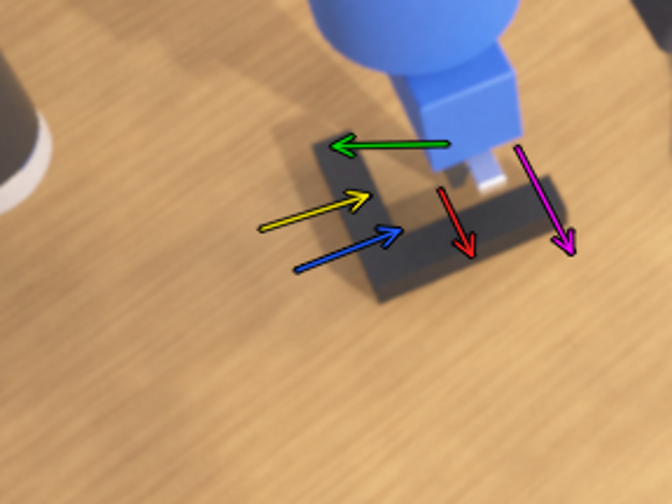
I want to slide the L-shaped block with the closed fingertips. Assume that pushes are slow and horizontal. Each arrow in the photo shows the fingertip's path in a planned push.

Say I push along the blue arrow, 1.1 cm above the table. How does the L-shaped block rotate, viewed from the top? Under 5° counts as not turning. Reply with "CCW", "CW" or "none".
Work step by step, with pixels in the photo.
The push goes from (296, 270) to (398, 230).
In the photo, it goes mostly right.
The center of mass is at (421, 222). Projected to the push's height, it's at (420, 218).
The push's line passes through the center of mass.
Pushing right, through the center of mass, slides it with almost no turn.
Answer: none
